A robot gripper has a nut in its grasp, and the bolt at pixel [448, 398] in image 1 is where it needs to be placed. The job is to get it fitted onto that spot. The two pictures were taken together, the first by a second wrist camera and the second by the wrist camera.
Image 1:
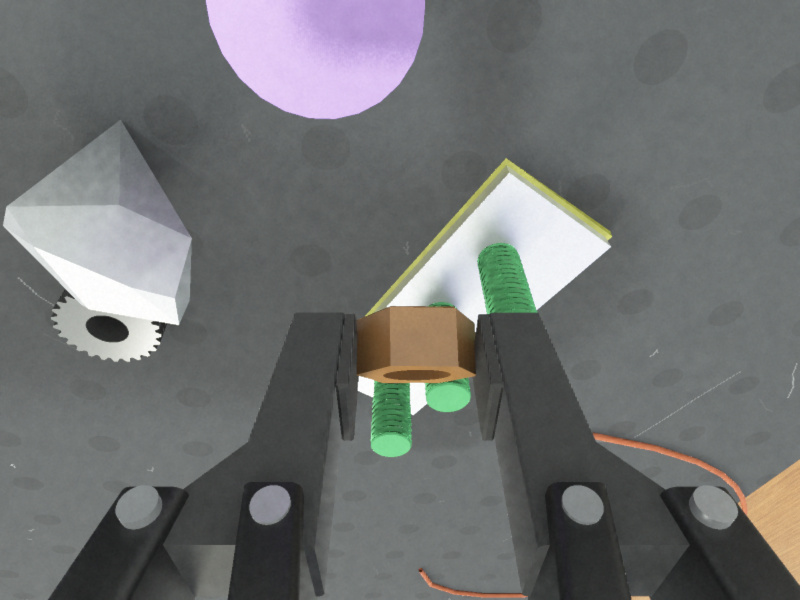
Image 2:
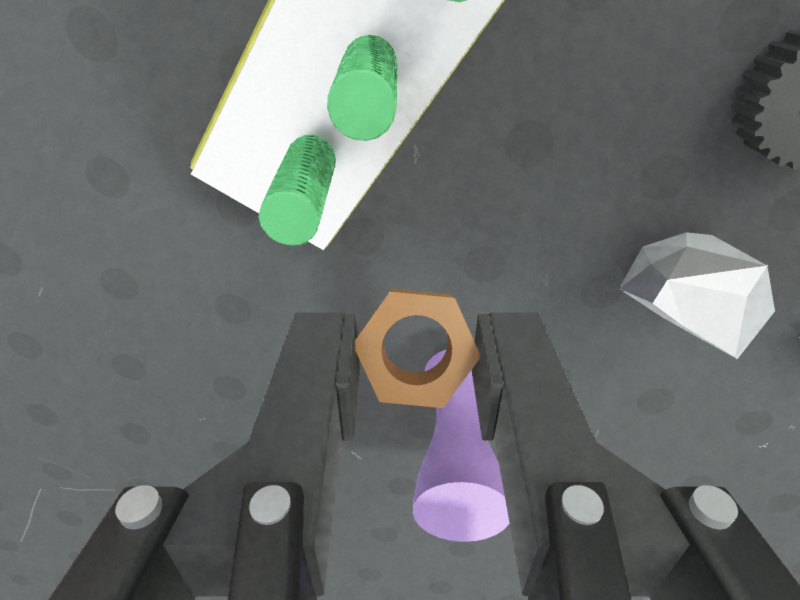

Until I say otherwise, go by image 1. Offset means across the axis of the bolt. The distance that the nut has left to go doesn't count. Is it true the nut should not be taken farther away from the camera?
No
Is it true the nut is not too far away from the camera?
Yes
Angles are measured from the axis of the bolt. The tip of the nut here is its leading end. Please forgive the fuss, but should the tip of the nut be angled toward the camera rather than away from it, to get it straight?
No
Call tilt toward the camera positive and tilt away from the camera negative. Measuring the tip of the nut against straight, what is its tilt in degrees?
+32°
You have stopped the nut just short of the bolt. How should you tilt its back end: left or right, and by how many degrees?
Right, 2°
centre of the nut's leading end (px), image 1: (415, 320)
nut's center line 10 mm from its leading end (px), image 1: (417, 374)
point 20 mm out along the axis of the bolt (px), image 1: (454, 469)
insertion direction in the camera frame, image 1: [0.00, -0.65, 0.76]
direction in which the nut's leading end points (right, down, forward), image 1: [-0.01, -0.95, 0.30]
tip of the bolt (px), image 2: (361, 107)
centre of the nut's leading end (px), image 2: (415, 341)
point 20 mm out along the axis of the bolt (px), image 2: (352, 150)
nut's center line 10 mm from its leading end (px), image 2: (416, 350)
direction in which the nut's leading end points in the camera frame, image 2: [0.01, -0.07, 1.00]
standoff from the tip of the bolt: 14 mm
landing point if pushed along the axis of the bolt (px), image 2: (414, 298)
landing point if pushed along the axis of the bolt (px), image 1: (414, 275)
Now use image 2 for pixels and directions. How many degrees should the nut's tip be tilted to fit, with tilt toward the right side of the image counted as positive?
-2°
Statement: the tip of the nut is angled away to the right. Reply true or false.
true
